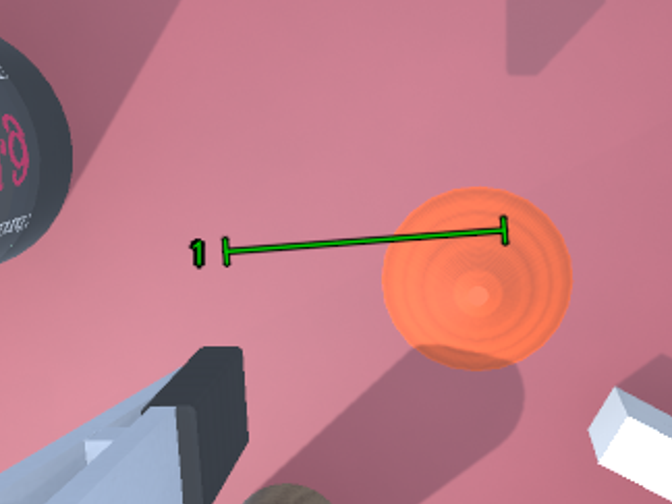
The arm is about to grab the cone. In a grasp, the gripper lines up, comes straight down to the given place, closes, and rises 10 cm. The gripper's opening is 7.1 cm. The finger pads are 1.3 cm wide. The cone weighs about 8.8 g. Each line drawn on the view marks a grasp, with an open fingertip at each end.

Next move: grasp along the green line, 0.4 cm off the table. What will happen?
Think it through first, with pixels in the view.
Open fingertips: (226, 251) and (504, 230)
Way in: a finger hits the cone at (510, 261).
Answer: A finger hits the cone on the way in.
